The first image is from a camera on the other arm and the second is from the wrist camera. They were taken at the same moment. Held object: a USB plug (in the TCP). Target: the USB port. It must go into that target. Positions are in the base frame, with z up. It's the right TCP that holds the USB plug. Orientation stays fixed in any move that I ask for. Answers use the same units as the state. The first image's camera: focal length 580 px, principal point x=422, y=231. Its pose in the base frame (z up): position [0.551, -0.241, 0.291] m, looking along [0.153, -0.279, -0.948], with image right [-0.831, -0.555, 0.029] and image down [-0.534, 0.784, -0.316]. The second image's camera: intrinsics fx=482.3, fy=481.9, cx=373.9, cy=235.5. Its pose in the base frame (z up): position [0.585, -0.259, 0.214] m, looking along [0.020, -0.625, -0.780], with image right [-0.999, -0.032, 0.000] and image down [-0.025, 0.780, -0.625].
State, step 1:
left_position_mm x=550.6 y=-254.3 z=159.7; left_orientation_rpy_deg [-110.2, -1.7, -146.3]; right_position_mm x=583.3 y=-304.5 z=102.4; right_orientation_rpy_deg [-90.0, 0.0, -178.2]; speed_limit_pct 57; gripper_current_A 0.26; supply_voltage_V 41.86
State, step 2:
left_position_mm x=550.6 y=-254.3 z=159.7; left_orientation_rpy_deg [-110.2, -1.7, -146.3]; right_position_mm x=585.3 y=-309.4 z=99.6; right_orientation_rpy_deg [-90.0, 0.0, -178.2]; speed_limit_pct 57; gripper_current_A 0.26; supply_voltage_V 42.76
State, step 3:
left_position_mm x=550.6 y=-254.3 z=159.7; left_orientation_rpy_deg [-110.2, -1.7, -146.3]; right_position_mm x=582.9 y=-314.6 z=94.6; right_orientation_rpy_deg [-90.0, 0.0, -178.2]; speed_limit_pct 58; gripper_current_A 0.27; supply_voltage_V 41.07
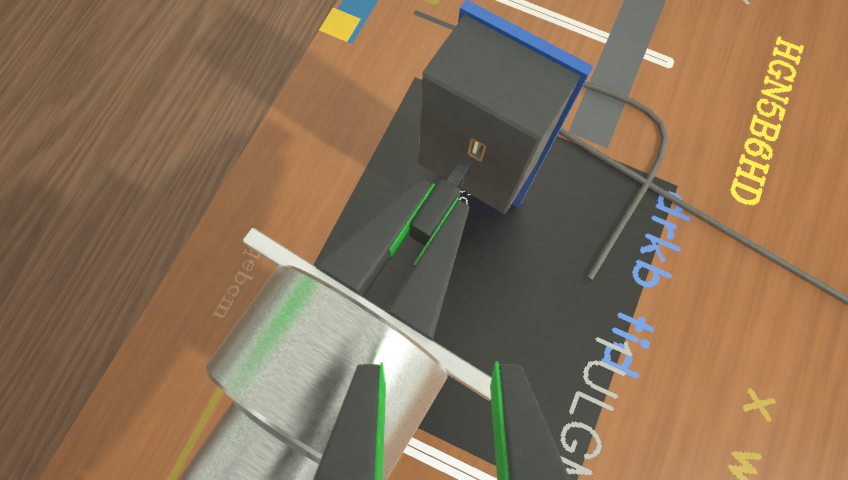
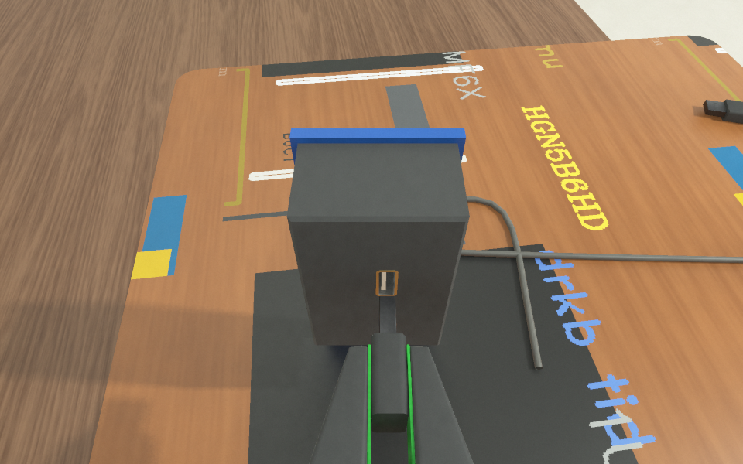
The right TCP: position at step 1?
x=583.3 y=-304.5 z=102.4
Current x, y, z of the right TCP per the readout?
x=582.9 y=-314.6 z=94.6
